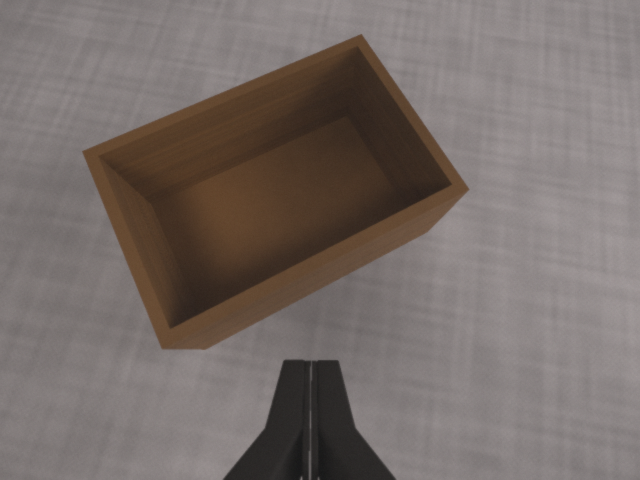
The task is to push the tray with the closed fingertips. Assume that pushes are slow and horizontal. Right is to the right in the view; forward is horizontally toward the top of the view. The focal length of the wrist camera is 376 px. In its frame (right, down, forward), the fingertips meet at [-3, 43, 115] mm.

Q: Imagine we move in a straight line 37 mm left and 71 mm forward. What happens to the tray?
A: It slides, and turns clockwise by about 45° (seen from above).
